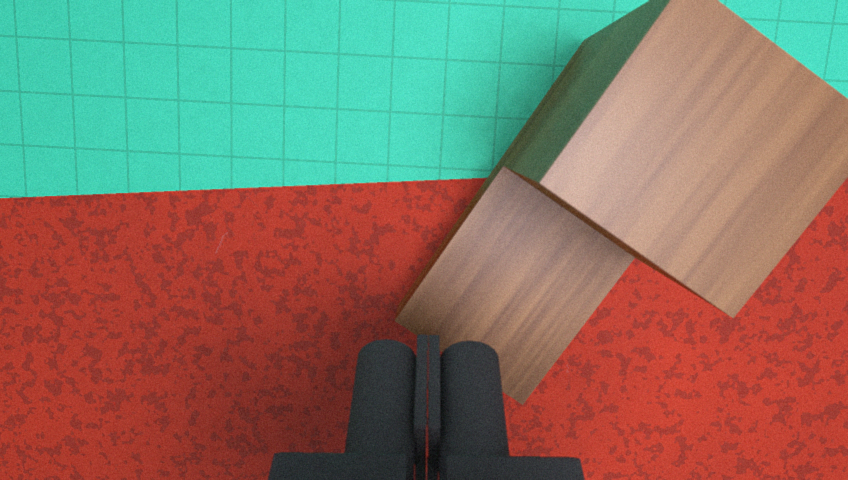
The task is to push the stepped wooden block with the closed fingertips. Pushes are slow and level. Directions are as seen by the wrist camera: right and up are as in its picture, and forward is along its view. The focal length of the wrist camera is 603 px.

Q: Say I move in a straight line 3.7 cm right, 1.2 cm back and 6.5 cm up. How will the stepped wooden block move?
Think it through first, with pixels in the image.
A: The push goes from (428, 362) to (608, 58).
In the image, it goes mostly up.
The center of mass is at (609, 183). Projected to the push's height, it's at (635, 191).
The push's line passes left of the center of mass.
Pushing up, left of the center of mass, turns it clockwise.
Answer: It slides, and turns clockwise by about 40° (seen from above).

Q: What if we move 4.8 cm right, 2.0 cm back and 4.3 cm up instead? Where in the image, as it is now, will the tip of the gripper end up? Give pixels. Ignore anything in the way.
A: (677, 156)

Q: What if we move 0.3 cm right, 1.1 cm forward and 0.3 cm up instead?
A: (439, 338)

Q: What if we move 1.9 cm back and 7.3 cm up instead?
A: (428, 6)

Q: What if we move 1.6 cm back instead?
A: (428, 378)

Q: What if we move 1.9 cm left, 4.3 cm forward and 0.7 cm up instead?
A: (364, 308)

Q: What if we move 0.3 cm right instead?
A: (442, 362)
